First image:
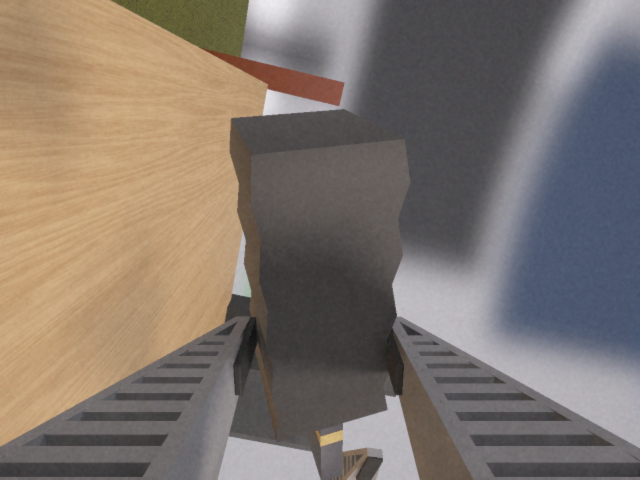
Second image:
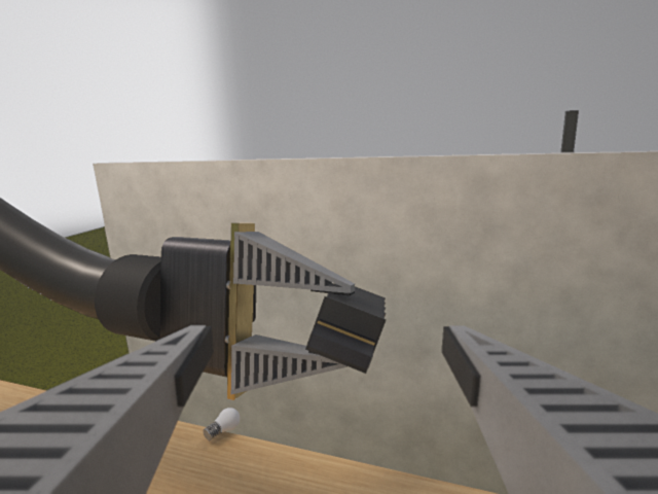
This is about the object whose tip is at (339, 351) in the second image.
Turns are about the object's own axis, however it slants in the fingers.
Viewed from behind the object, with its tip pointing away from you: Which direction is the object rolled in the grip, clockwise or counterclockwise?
counterclockwise
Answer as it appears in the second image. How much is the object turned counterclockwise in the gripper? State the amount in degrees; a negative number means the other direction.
-17.3
